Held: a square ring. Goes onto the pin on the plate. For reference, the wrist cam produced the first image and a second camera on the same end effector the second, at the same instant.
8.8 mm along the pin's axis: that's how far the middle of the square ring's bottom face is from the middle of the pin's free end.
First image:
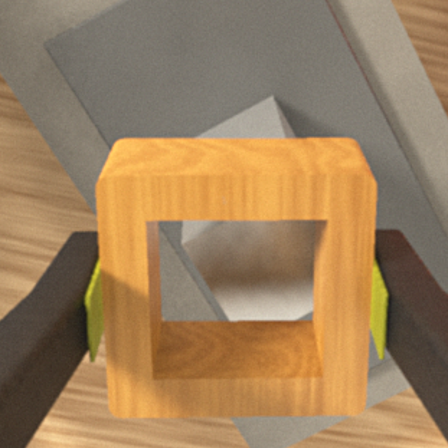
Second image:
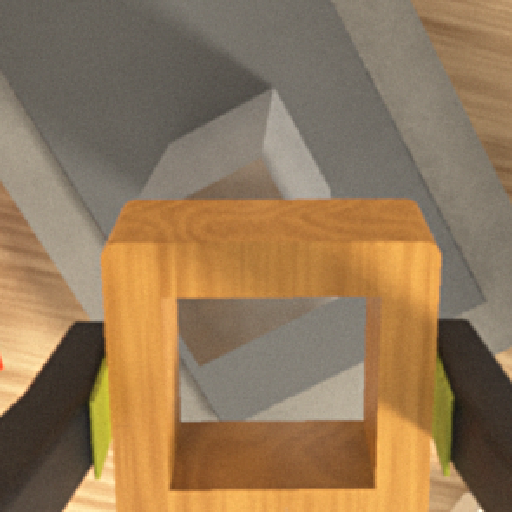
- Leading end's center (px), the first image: (237, 251)
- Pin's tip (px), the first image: (271, 266)
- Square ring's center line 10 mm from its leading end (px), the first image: (237, 277)
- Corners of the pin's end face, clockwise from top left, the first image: (181, 244), (298, 183), (358, 288), (245, 344)
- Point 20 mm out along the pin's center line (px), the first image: (280, 322)
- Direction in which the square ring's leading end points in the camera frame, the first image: [-0.03, -0.33, 0.94]
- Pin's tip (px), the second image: (229, 265)
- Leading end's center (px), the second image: (271, 336)
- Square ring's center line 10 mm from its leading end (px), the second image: (272, 368)
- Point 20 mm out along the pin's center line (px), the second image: (217, 317)
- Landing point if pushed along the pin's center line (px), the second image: (273, 313)
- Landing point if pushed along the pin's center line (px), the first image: (235, 230)
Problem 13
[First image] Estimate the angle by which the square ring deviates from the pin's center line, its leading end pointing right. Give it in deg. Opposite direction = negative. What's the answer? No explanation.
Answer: 2
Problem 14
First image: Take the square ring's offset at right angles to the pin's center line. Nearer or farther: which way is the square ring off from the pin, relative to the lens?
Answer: Nearer
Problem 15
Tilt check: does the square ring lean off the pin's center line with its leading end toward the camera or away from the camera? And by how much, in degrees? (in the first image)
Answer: Away, 1°
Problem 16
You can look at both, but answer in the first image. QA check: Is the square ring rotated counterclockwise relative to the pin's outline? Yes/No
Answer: No
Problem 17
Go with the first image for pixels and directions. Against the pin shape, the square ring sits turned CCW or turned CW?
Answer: CW
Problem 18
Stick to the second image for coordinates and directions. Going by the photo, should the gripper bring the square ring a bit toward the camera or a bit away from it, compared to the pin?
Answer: A bit toward the camera, 6.0 mm.
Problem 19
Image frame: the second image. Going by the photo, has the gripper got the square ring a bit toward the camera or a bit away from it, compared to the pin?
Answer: A bit away from the camera, 6.0 mm.
